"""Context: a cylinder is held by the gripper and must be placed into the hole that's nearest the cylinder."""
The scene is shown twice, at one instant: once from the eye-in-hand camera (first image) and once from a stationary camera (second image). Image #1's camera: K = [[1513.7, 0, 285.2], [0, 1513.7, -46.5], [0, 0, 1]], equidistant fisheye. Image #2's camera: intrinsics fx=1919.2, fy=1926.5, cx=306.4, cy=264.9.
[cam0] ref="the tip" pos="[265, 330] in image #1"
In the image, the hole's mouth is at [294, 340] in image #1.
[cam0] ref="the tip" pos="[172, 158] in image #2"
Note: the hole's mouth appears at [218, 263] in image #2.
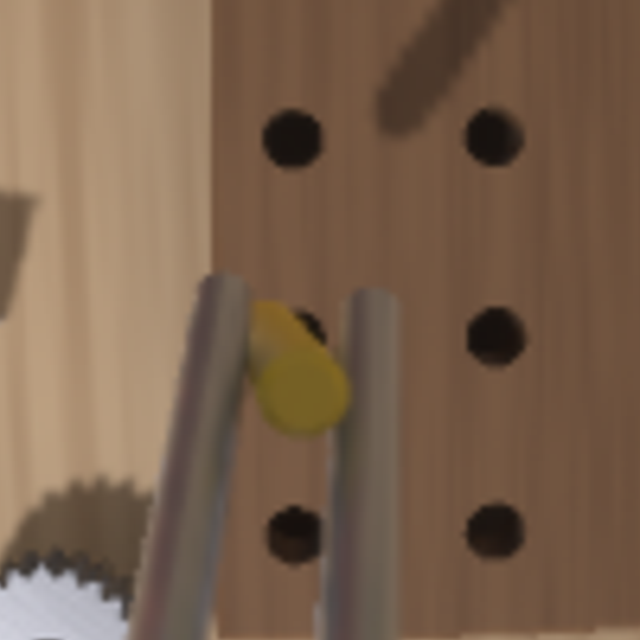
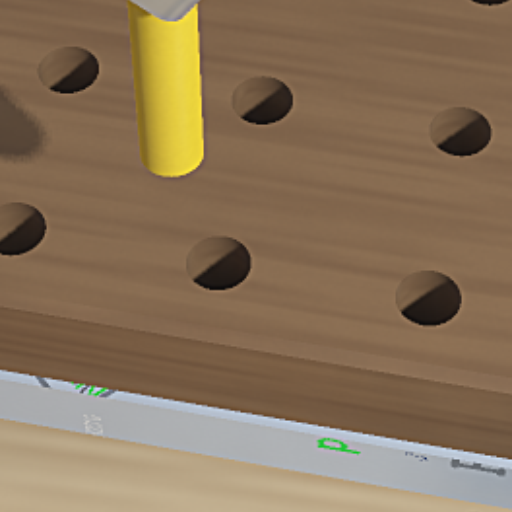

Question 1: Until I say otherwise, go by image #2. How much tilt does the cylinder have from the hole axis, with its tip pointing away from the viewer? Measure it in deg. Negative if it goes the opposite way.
-5

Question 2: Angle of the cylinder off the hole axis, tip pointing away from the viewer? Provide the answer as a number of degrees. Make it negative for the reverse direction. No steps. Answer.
-5

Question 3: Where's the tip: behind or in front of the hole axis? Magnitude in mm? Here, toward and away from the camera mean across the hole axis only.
in front, 2 mm

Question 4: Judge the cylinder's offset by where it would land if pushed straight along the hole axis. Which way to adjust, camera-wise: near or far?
Far.

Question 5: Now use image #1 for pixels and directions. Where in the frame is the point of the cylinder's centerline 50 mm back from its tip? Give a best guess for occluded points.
[298, 385]

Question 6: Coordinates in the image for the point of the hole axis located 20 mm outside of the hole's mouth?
[292, 359]

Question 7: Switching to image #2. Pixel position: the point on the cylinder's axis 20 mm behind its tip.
[163, 29]

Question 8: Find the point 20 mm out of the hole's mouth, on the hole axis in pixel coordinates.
[212, 164]

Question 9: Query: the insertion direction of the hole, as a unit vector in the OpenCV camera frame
[0.00, 0.56, 0.83]

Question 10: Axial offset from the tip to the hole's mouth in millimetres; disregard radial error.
24 mm

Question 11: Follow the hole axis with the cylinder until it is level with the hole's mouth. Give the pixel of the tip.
[182, 278]

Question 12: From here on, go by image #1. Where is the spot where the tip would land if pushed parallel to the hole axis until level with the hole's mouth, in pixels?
[270, 311]

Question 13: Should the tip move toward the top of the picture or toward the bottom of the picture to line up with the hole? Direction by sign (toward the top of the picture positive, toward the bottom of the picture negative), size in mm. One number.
-4

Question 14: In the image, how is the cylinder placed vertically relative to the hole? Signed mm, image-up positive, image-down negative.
+4 mm

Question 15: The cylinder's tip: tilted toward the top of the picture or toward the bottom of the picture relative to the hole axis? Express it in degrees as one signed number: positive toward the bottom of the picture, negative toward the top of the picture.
1
